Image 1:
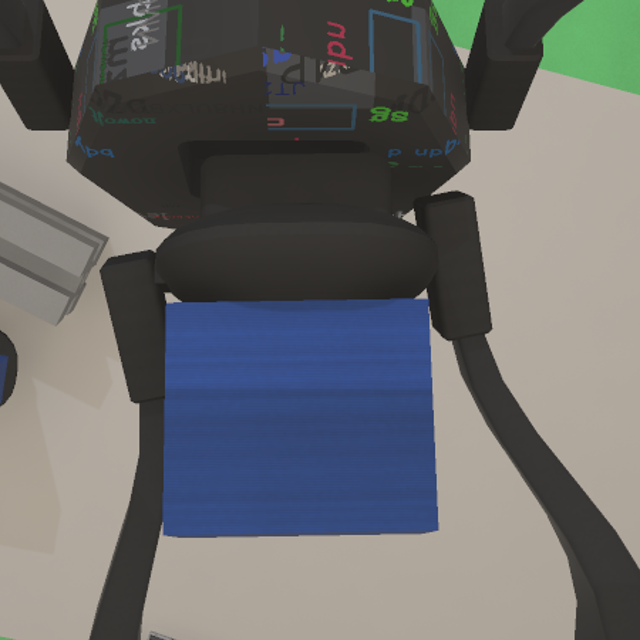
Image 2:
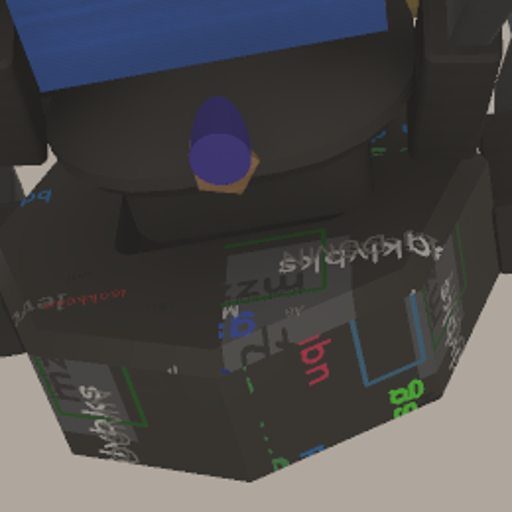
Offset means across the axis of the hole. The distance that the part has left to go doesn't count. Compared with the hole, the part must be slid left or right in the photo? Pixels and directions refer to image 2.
Left

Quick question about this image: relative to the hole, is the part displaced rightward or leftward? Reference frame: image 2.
It's displaced rightward.

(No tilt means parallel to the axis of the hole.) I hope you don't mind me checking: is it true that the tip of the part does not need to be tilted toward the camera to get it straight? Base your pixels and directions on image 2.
No

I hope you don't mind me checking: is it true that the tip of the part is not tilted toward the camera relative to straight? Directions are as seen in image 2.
Yes

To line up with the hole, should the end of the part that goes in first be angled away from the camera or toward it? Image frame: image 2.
toward
